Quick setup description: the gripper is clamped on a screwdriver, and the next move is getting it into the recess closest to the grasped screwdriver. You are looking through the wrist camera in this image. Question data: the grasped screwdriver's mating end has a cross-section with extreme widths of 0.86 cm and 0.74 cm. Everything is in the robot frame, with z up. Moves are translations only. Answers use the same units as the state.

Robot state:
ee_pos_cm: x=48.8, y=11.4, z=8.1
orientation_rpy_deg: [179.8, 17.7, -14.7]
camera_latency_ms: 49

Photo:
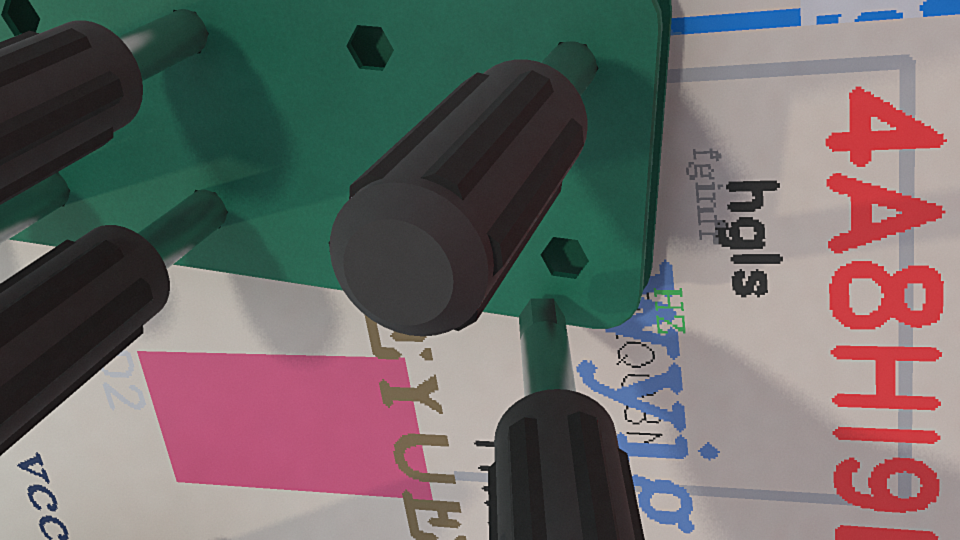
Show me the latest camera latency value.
49 ms

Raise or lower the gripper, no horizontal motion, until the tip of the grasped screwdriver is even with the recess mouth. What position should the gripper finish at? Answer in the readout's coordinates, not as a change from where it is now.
x=48.8, y=11.4, z=7.6

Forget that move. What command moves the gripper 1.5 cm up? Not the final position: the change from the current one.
x=0.0, y=0.0, z=1.5
